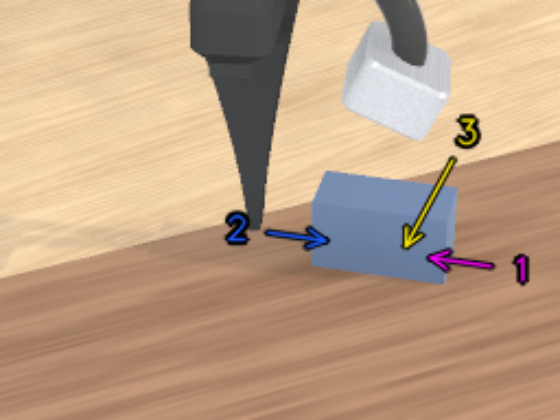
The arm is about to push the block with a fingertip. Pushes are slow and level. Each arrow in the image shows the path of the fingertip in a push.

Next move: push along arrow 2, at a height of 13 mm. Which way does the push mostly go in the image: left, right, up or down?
right

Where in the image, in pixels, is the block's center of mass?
[384, 226]

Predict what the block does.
It slides, and turns counterclockwise by about 5° (seen from above).
